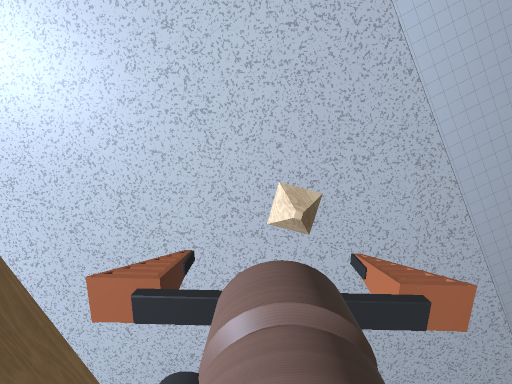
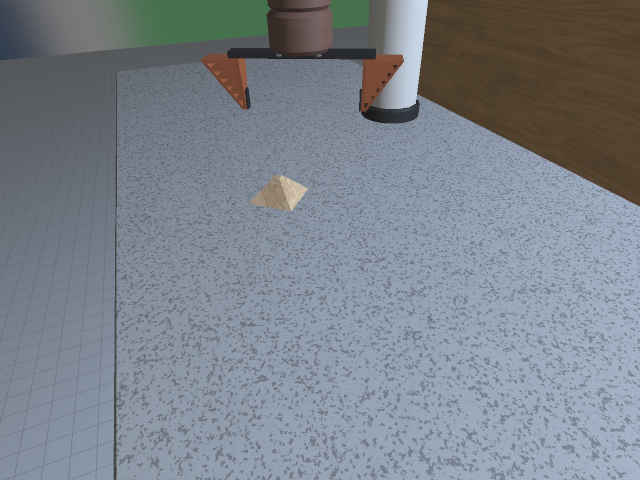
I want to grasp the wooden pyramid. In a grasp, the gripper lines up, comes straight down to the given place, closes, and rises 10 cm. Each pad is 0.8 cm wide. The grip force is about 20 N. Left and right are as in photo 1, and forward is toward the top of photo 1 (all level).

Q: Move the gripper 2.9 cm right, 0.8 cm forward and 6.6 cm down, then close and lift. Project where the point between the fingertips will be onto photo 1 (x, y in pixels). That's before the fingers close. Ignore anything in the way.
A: (298, 216)

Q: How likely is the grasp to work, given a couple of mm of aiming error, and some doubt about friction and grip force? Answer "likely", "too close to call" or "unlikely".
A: unlikely
